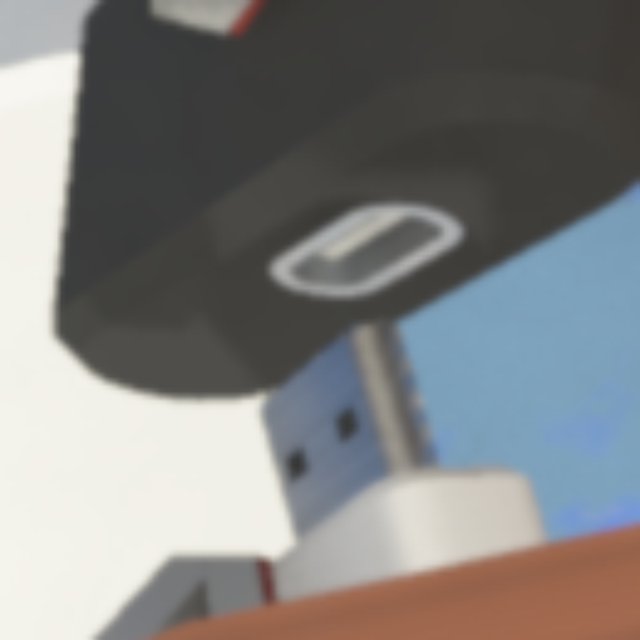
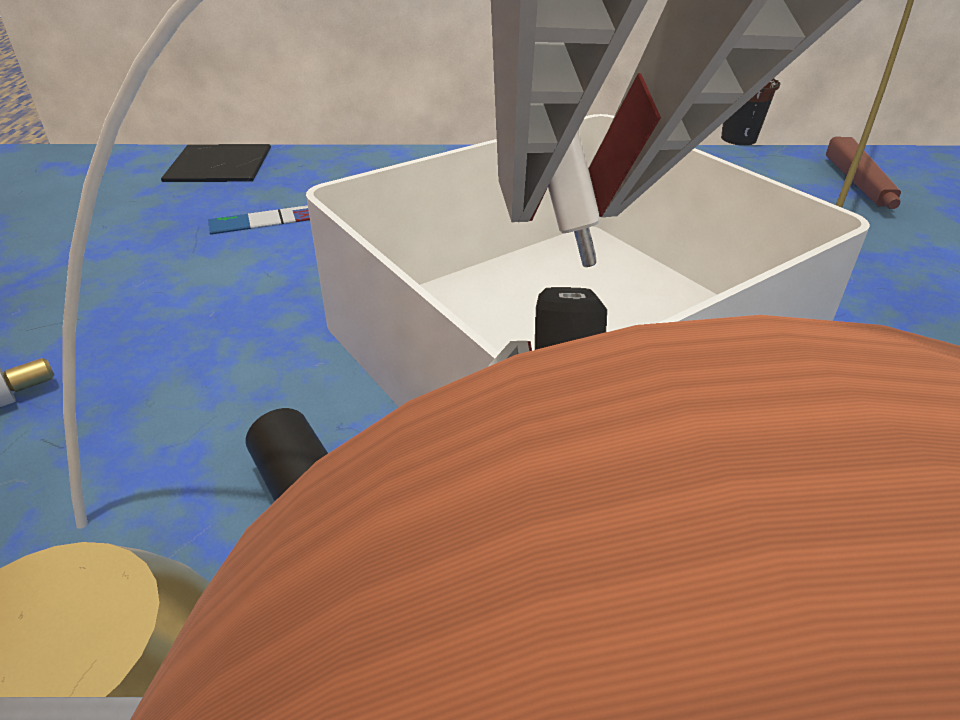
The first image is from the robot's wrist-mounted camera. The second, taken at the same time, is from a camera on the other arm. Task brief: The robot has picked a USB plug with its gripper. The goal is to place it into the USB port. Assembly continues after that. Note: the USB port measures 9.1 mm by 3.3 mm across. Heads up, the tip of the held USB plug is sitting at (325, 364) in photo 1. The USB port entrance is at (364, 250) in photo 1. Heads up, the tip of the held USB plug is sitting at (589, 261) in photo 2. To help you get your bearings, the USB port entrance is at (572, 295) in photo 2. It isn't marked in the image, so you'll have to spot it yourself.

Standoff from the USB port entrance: 6.3 mm
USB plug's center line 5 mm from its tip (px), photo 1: (360, 484)

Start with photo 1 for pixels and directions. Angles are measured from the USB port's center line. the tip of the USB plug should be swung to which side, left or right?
right

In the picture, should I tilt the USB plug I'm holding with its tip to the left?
No
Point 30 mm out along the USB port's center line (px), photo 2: (578, 124)

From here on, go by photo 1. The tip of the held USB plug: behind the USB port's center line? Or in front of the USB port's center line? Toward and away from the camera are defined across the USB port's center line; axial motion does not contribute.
In front

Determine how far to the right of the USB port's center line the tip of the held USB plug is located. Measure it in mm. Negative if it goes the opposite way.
-1.2

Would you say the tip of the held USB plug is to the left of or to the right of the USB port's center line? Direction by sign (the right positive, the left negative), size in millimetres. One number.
-1.2

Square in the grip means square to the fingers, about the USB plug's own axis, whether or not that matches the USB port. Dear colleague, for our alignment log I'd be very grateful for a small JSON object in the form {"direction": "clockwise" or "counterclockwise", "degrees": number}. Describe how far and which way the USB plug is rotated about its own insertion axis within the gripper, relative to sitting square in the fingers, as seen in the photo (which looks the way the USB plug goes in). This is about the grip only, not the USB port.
{"direction": "clockwise", "degrees": 27.7}
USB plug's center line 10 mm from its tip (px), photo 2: (575, 206)
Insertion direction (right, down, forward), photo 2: [-0.02, 0.98, 0.17]
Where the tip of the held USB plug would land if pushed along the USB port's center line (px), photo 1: (338, 211)
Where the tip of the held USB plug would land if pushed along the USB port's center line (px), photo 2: (588, 297)

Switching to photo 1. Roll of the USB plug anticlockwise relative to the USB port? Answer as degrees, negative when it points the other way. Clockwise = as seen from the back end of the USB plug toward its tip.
-3.5

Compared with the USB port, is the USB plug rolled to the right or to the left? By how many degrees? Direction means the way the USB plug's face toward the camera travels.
Right, 3.5°
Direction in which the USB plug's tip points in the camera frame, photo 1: [-0.23, -0.92, 0.31]

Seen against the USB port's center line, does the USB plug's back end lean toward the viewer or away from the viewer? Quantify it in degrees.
Toward, 1.1°

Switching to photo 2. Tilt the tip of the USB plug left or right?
Left

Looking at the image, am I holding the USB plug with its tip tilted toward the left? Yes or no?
No

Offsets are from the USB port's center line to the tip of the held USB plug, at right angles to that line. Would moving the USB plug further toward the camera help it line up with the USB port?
No

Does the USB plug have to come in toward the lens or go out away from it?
out
